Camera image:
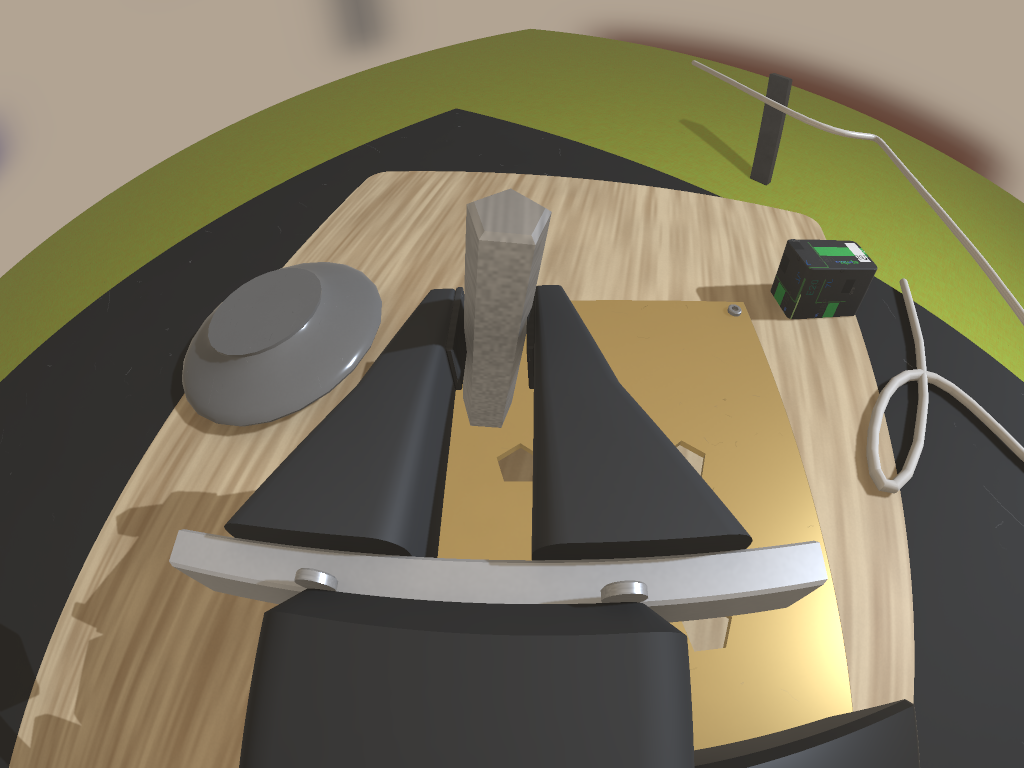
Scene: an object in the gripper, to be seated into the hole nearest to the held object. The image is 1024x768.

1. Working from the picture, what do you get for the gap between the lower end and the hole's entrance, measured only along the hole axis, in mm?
15 mm
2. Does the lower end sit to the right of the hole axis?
no
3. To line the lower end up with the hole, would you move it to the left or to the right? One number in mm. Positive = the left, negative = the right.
-6
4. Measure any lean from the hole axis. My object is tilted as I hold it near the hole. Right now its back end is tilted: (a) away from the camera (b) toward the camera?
b
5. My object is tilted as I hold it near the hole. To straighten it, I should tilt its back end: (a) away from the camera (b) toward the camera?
a
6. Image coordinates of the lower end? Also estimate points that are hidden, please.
(486, 409)
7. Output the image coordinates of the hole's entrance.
(519, 463)
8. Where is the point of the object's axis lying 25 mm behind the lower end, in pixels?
(493, 353)
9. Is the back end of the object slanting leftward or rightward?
It slants rightward.
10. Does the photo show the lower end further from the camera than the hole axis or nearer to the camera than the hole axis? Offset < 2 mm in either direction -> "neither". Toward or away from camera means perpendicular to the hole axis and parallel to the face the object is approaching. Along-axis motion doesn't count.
further
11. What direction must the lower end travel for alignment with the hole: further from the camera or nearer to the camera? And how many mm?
nearer, 8 mm
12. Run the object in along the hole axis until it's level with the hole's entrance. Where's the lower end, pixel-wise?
(492, 442)
